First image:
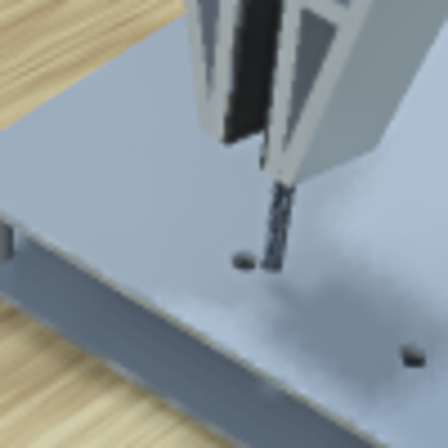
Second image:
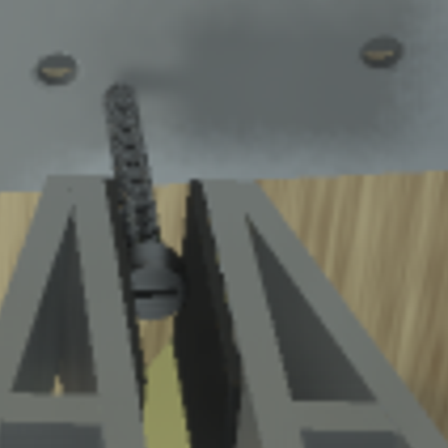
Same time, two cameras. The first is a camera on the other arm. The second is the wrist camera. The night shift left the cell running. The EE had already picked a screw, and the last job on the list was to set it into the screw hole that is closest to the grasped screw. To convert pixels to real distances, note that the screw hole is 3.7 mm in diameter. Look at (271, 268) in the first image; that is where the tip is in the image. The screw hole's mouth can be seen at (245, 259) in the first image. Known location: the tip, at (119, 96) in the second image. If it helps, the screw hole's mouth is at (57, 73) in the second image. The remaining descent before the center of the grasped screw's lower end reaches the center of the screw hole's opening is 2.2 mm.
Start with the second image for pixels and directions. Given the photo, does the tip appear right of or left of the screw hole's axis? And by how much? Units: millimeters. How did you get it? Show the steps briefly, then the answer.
Tip at (119, 96), screw hole at (57, 73)
Gap along the axis ≈ 2.2 mm
Pushed straight in, it lands at (117, 78)
Its miss has a component of 58.5 px right
Scale that way ≈ 11.61 px/mm
Offset = 58.5 / 11.61 = 5.0 mm
=> 5.0 mm right

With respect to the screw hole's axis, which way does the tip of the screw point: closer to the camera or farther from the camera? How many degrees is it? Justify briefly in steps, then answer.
If it were straight, the screw would be seen about 43° from end-on
It's seen about 36° from end-on
Its back end leans 43 - 36 = 7° closer to the camera, so its tip points farther from the camera
=> 7 deg farther

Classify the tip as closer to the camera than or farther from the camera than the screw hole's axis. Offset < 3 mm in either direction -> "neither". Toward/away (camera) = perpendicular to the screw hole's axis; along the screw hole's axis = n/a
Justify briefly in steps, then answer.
The second image: tip at (119, 96), screw hole at (57, 73)
The first image: tip at (271, 268), screw hole at (245, 259)
Let g be the gap along the axis, d the offset away from the second image's camera, and s the offset to the right in the second image
s ≈ 5.0 mm
In the second image it looks 2.3 mm out along the axis: 0.68 g + 0.73 d - 0.01 s = 2.3
In the first image it looks -1.0 mm out along the axis: 0.75 g - 0.53 d - 0.39 s = -1.0
Solving: g = 2.1 mm, d = 1.2 mm
=> neither

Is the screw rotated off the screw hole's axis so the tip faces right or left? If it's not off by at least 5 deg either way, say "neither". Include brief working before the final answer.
Tip at (119, 96)
20 mm back along its center line: (144, 248)
If it were straight, that would be at (140, 275)
The difference has a component of 5.9 px right
At about 12.9 px/mm, that's 5.9 / 12.9 = 0.5 mm
Its back end leans asin(0.5 / 20) = 1° that way, so its tip points left
=> neither
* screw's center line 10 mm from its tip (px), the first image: (280, 205)
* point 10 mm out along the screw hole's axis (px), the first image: (247, 202)
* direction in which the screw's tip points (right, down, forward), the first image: [-0.14, 0.73, 0.67]
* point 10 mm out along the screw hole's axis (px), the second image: (65, 157)
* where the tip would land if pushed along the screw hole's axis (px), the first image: (270, 280)

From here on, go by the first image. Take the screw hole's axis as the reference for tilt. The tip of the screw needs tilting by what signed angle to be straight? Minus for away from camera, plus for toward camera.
-6°
